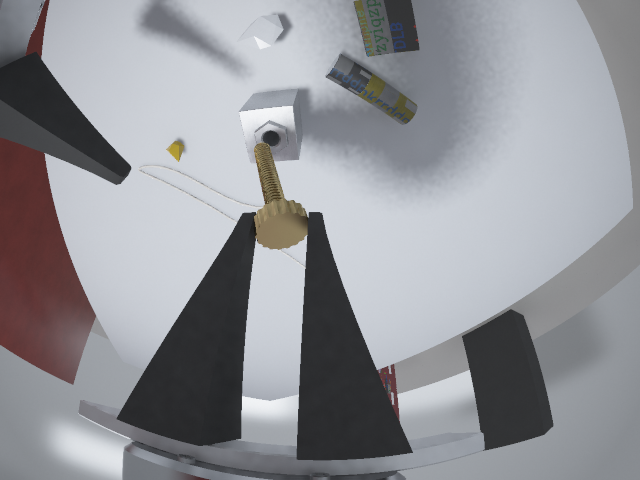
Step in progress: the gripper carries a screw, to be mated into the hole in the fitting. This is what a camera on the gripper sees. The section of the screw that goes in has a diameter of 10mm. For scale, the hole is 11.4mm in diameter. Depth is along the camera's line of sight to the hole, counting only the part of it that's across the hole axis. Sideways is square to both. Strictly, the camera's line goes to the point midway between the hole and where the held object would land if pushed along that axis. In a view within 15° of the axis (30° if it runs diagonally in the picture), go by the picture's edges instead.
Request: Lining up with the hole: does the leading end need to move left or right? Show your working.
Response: Leading end at (261, 148), hole at (270, 139)
Gap along the axis ≈ 18.2 mm
Pushed straight in, it lands at (267, 136)
Its miss has a component of 4.8 px left
Scale that way ≈ 1.51 px/mm
Offset = 4.8 / 1.51 = 3.2 mm
Answer: right

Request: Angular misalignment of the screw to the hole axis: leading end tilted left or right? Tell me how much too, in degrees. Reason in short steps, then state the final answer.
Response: Leading end at (261, 148)
50 mm back along its center line: (276, 205)
If it were straight, that would be at (242, 200)
The difference has a component of 33.7 px right
At about 2.18 px/mm, that's 33.7 / 2.18 = 15.5 mm
Its back end leans asin(15.5 / 50) = 18° that way, so its leading end points left
Answer: left, 18 degrees
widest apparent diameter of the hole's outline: 17 px
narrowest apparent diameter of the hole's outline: 15 px
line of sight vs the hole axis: 27 degrees
